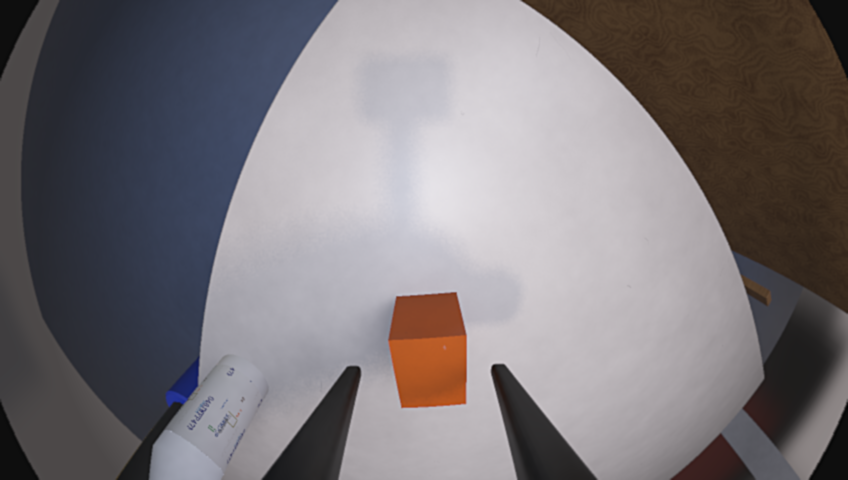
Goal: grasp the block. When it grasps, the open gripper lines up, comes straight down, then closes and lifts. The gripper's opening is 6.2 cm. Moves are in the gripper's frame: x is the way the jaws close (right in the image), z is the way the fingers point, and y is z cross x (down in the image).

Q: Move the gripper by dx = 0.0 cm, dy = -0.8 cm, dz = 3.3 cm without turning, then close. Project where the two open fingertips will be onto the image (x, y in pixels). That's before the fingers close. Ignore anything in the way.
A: (370, 320) and (481, 319)

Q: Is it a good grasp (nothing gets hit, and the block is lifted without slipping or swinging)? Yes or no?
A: Yes

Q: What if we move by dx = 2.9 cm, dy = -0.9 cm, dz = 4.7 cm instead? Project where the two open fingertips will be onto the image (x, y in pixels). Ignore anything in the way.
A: (421, 306) and (520, 302)

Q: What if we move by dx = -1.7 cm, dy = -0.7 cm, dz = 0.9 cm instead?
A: (329, 346) and (454, 348)

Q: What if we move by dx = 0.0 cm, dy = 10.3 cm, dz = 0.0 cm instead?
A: (383, 468) and (471, 466)

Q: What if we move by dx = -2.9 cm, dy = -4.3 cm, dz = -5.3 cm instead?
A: (217, 367) and (435, 391)

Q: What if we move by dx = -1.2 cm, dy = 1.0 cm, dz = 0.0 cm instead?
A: (340, 383) and (464, 385)

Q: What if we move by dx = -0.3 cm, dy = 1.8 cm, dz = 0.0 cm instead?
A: (361, 395) and (481, 394)

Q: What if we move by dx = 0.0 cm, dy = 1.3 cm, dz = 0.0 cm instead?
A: (364, 388) and (487, 387)
